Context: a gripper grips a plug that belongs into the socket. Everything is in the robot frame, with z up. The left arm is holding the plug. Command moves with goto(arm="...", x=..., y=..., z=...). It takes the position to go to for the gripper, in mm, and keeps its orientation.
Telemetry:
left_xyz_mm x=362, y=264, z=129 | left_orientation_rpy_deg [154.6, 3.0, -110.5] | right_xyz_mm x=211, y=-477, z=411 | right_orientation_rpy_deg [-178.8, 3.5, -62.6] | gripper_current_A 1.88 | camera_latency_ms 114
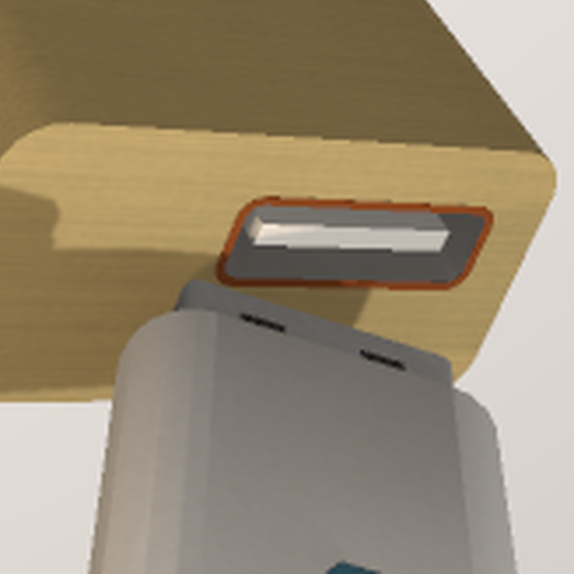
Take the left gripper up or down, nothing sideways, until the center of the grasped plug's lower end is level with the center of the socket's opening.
goto(arm="left", x=362, y=264, z=125)
